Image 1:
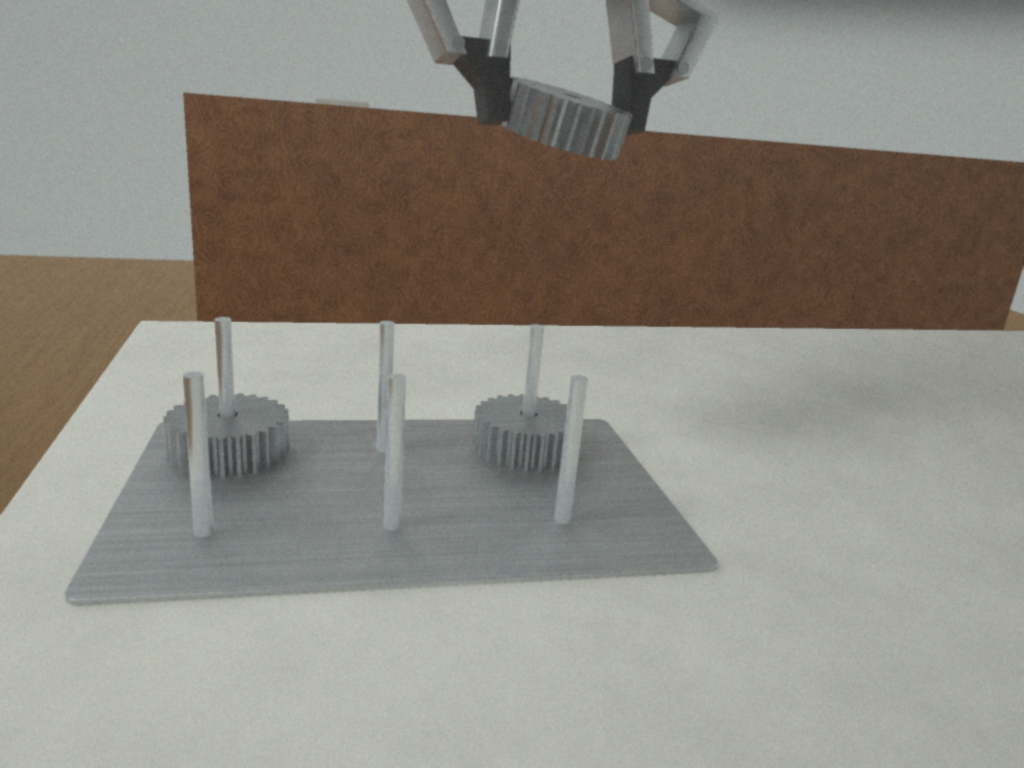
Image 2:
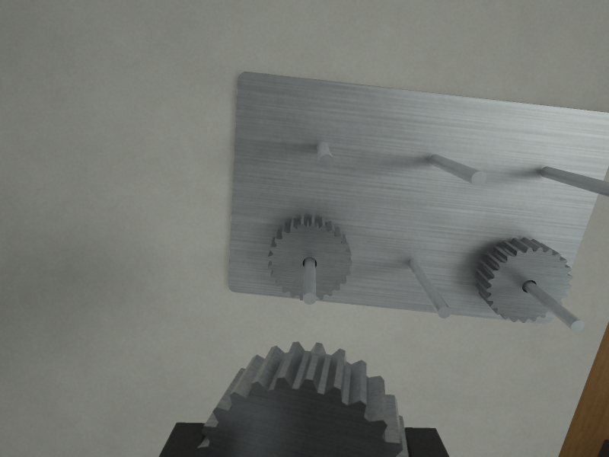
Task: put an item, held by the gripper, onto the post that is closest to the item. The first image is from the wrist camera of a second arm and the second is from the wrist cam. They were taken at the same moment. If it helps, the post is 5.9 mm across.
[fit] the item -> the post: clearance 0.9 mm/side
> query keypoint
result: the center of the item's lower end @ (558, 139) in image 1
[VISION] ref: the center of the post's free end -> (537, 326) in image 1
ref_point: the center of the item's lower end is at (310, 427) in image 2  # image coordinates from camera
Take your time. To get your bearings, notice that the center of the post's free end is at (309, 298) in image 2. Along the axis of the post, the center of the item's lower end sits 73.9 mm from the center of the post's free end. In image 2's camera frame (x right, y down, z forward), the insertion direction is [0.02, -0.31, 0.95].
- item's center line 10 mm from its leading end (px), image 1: (566, 112)
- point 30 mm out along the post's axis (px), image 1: (544, 254)
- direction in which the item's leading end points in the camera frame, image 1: [-0.27, 0.86, 0.43]
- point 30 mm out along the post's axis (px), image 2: (309, 338)
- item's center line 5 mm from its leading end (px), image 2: (307, 441)
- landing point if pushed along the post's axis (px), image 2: (310, 290)
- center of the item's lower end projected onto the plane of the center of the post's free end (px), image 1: (539, 329)
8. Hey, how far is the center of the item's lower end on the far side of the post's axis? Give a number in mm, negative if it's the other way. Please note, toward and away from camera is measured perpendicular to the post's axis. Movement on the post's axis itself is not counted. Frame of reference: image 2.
-4.3
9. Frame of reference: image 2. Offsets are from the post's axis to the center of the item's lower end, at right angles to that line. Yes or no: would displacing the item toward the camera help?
No
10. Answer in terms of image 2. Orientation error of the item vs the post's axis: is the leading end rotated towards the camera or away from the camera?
away
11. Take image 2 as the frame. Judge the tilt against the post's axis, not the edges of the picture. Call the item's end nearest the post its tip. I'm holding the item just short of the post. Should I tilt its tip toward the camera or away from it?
Toward the camera.
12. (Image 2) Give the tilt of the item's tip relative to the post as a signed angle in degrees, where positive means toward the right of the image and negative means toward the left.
+8.7°
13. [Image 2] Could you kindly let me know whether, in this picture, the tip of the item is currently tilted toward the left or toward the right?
The tip is tilted toward the right.
